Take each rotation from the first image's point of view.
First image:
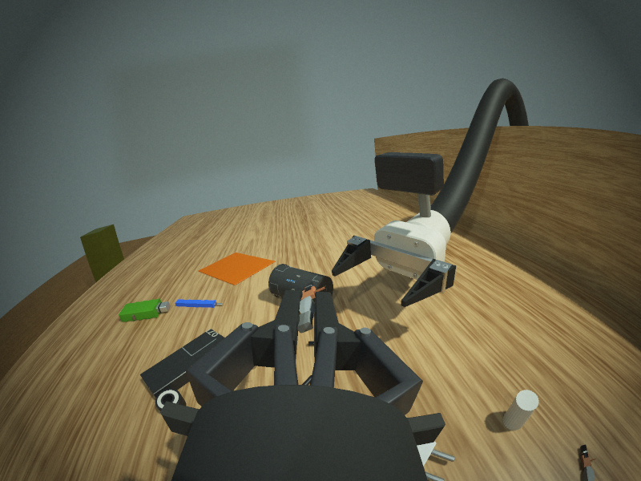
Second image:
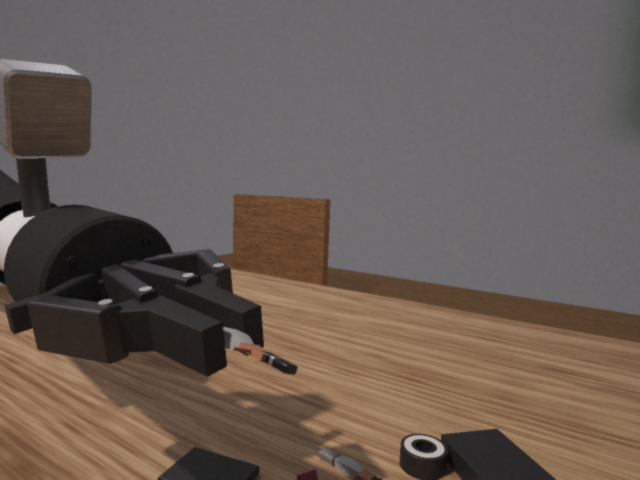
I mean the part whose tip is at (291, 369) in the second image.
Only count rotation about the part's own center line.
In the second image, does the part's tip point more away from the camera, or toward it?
toward

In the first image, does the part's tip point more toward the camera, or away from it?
away

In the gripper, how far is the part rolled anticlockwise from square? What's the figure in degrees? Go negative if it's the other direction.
+30
